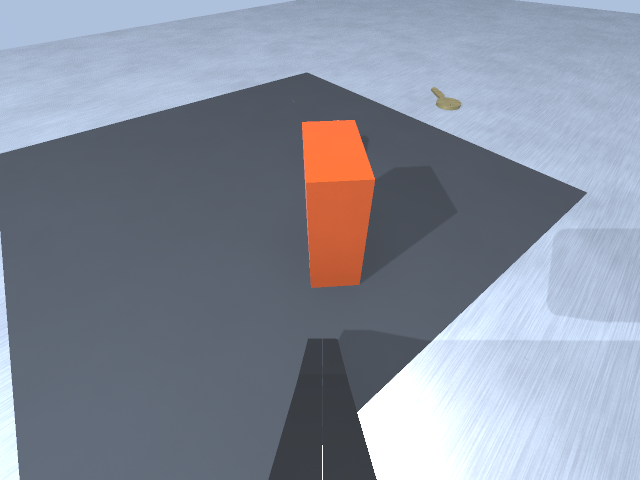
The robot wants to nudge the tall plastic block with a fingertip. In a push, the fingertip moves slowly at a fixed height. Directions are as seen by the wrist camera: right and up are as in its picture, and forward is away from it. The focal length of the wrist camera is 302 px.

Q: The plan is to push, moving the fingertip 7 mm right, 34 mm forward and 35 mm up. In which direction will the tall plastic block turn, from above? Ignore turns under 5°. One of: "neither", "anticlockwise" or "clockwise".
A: neither

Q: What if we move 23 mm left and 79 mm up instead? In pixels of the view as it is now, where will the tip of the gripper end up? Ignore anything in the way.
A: (269, 176)

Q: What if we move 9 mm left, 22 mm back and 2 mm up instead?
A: (299, 375)
